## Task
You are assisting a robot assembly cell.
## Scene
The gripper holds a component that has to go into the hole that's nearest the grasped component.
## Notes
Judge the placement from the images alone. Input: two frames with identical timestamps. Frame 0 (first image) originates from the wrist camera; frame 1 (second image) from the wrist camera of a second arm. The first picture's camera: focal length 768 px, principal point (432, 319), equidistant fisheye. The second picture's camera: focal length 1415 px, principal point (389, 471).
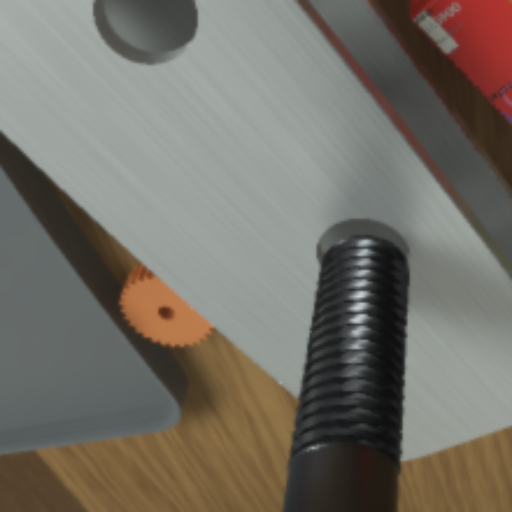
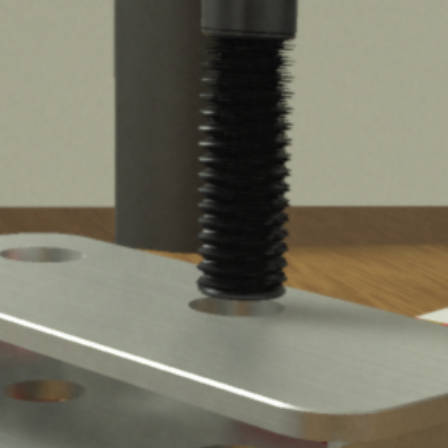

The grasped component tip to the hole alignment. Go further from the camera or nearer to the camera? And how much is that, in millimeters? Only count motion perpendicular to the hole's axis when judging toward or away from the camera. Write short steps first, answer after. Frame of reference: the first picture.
The first picture: leading end at (365, 267), hole at (363, 255)
The second picture: leading end at (241, 292), hole at (236, 306)
Let g be the gap along the axis, d the offset away from the first picture's camera, and s the offset to the right in the first picture
s ≈ 0.9 mm
In the first picture it looks 2.5 mm out along the axis: 0.66 g + 0.75 d = 2.5
In the second picture it looks 3.0 mm out along the axis: 0.98 g - 0.21 d + 0.01 s = 3.0
Solving: g = 3.2 mm, d = 0.5 mm
So: Nearer, 0.5 mm
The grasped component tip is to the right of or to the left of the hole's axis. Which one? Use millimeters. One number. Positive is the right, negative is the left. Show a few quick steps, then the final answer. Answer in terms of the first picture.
Leading end at (365, 267), hole at (363, 255)
Gap along the axis ≈ 3.2 mm
Pushed straight in, it lands at (366, 257)
Its miss has a component of 4.1 px to the right
Scale that way ≈ 4.5 px/mm
Offset = 4.1 / 4.5 = 0.9 mm
So: 0.9
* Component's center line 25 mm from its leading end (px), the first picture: (356, 352)
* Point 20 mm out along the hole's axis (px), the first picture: (355, 320)
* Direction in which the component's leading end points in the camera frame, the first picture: [0.01, -0.71, 0.70]
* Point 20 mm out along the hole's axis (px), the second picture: (239, 213)
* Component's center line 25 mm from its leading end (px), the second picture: (245, 174)
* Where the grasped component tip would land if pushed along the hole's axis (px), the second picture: (241, 306)
